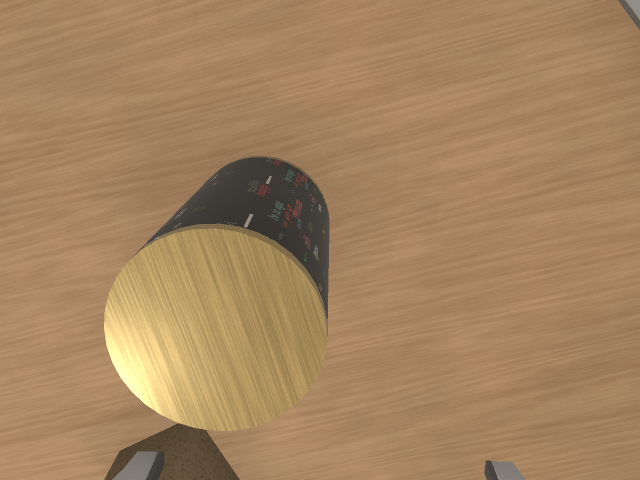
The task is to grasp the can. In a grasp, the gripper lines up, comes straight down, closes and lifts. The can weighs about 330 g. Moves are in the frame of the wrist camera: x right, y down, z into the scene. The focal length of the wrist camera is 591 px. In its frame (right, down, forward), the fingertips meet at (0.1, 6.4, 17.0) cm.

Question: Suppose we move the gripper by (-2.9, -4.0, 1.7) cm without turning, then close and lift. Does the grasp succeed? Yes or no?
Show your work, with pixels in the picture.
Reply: Open fingertips: (87, 312) and (378, 319)
Their height above the table: 10.9 cm
Way in: clear.
The fingers overlap it by 1.3 cm from their tips.
Width at the pads: 6.6 cm
Once gripped, the pads press on it head-on.
Weight: about 330 g
Center of mass: (244, 264), 0.2 cm horizontally from the middle of where it's gripped
The pads can hold that.
Answer: Yes

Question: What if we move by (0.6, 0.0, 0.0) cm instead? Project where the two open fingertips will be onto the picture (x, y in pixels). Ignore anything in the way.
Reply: (187, 457) and (507, 466)

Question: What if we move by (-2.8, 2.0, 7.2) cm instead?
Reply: (141, 442) and (365, 448)

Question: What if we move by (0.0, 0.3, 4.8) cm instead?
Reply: (198, 416) and (448, 423)

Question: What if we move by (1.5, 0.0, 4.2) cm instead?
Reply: (237, 414) and (493, 420)
